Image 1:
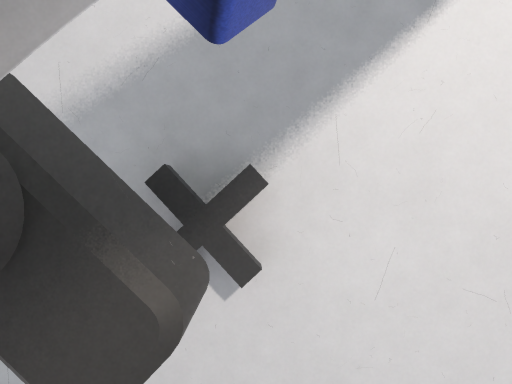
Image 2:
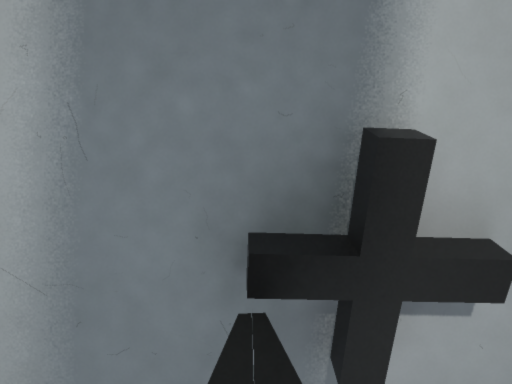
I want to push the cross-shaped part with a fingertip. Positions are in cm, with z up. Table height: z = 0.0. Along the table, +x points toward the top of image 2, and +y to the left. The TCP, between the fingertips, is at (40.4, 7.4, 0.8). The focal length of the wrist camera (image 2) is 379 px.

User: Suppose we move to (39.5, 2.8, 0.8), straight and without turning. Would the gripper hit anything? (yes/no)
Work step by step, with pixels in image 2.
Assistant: Path of the gripper's tip: (252, 319) to (377, 337)
Height above the table: 0.8 cm to 0.8 cm
After 2.8 cm, a finger hits the cross-shaped part at (346, 350).
Answer: yes
